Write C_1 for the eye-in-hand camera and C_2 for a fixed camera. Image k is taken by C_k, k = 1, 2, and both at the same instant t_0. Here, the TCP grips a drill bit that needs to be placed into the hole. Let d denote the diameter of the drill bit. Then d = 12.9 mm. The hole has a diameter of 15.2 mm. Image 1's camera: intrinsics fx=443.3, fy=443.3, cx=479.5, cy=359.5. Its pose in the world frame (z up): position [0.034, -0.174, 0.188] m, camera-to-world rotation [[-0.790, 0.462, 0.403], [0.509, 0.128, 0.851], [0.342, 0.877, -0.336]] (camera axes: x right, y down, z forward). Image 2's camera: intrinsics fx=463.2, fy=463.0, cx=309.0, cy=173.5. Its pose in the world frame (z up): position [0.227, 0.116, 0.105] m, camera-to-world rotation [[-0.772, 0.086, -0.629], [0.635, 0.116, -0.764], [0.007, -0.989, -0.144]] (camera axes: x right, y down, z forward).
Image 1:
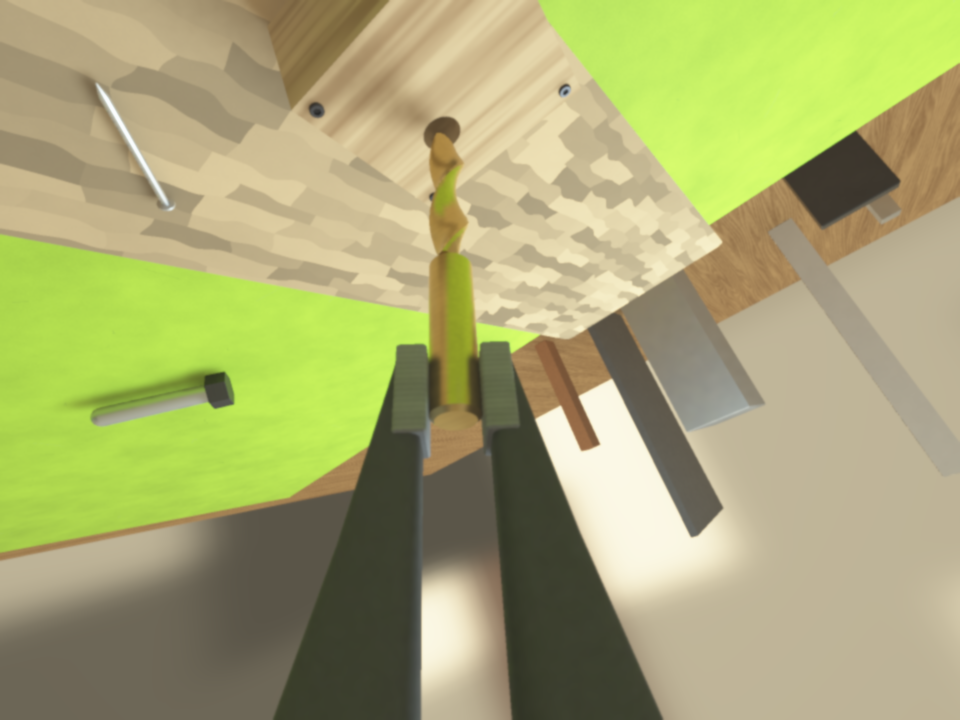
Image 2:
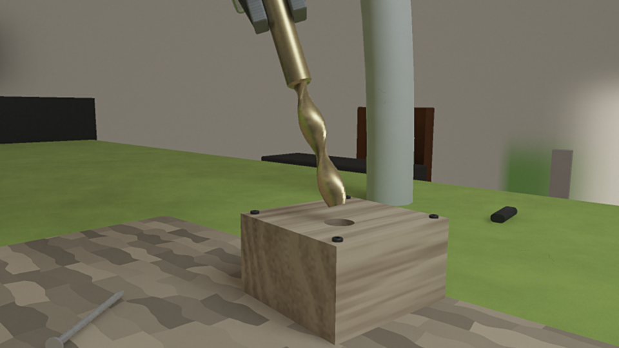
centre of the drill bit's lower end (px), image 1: (446, 147)
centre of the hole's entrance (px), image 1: (442, 134)
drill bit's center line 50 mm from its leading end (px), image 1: (449, 237)
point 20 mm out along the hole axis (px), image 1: (458, 172)
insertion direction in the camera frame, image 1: [-0.34, -0.88, 0.34]
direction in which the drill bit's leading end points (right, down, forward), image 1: [-0.06, -0.83, 0.55]
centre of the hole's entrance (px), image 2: (339, 222)
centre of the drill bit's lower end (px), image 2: (337, 205)
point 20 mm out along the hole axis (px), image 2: (340, 182)
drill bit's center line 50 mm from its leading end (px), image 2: (307, 109)
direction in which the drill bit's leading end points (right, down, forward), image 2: [0.29, 0.96, -0.05]
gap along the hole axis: 8.3 mm
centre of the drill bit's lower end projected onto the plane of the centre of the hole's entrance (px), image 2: (336, 221)
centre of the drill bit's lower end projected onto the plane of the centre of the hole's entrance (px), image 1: (439, 131)

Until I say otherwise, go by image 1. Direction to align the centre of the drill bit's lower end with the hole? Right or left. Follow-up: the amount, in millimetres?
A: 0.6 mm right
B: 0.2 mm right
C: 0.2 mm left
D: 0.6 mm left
A

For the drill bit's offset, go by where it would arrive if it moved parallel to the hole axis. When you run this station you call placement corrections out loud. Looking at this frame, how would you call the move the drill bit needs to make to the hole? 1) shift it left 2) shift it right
2

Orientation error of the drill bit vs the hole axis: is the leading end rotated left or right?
right

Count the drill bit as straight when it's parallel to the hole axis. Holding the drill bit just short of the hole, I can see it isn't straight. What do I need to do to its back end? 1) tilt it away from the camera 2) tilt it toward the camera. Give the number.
1

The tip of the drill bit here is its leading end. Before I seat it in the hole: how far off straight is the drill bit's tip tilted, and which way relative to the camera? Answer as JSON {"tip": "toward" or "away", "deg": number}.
{"tip": "away", "deg": 17}

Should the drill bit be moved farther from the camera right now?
Yes

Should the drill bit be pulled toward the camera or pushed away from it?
pushed

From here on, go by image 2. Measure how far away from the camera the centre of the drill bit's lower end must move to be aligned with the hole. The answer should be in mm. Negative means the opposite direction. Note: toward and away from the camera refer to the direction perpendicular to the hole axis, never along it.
-1.1

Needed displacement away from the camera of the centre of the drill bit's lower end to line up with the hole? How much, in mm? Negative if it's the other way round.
-1.1

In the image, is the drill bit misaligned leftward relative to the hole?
Yes
